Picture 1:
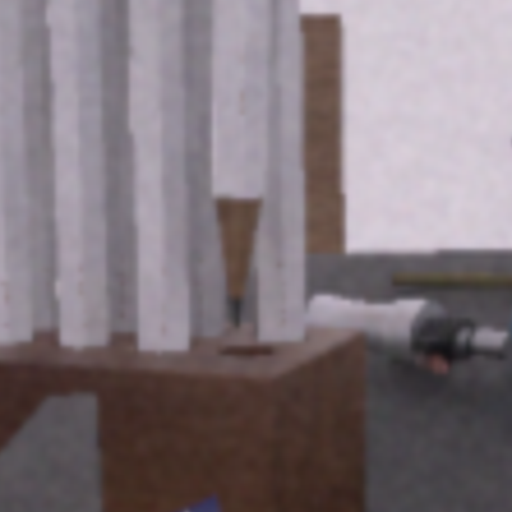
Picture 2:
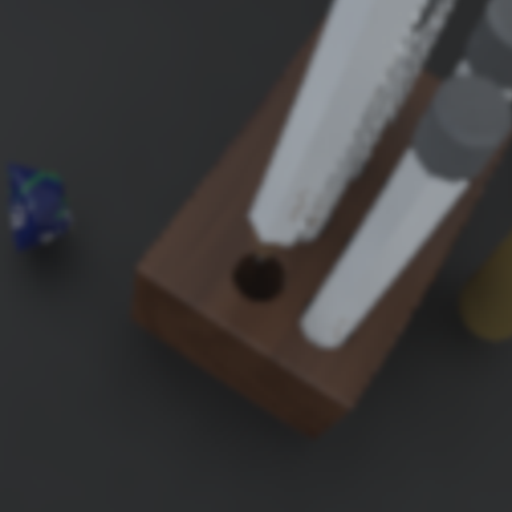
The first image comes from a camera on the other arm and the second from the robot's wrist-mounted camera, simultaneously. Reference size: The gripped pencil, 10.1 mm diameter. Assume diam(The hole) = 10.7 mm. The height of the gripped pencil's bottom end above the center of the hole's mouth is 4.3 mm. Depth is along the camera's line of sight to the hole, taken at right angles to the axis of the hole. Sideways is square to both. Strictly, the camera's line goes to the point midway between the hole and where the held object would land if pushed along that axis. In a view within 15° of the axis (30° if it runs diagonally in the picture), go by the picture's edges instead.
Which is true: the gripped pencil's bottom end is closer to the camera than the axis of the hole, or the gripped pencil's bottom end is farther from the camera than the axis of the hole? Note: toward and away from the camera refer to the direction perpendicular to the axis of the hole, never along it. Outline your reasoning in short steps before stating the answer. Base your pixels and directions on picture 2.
Picture 2: bottom at x=258, y=258, hole at x=260, y=276
Picture 1: bottom at x=235, y=328, hole at x=246, y=350
Let g be the gap along the axis, d the offset away from picture 2's camera, and s the offset to the right in picture 2
s ≈ -1.7 mm
In picture 2 it looks 3.0 mm out along the axis: 0.35 g + 0.94 d + 0.01 s = 3.0
In picture 1 it looks 4.0 mm out along the axis: 0.98 g + 0.03 d + 0.17 s = 4.0
Solving: g = 4.3 mm, d = 1.6 mm
So: Farther

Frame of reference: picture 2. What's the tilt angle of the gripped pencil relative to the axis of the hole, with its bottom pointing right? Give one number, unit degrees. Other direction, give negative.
-1

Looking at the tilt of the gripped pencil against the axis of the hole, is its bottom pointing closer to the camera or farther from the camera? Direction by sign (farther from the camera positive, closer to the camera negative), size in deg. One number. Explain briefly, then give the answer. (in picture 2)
If it were straight, the gripped pencil would be seen about 21° from end-on
It's seen about 19° from end-on
Its top leans 21 - 19 = 2° closer to the camera, so its bottom points farther from the camera
So: 2

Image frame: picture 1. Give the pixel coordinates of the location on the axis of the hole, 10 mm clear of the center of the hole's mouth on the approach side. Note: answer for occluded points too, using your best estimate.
x=246, y=294

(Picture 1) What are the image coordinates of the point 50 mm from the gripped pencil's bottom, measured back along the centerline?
x=241, y=42

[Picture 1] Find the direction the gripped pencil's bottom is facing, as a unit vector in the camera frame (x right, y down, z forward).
[-0.01, 0.97, 0.24]

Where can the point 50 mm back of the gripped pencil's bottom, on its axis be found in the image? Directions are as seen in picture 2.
x=307, y=159

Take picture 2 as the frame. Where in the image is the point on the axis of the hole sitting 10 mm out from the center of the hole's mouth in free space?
x=268, y=259

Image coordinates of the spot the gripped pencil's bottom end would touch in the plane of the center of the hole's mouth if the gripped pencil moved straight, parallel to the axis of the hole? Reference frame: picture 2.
x=255, y=265

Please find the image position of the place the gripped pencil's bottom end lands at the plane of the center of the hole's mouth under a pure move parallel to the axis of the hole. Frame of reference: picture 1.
x=236, y=352
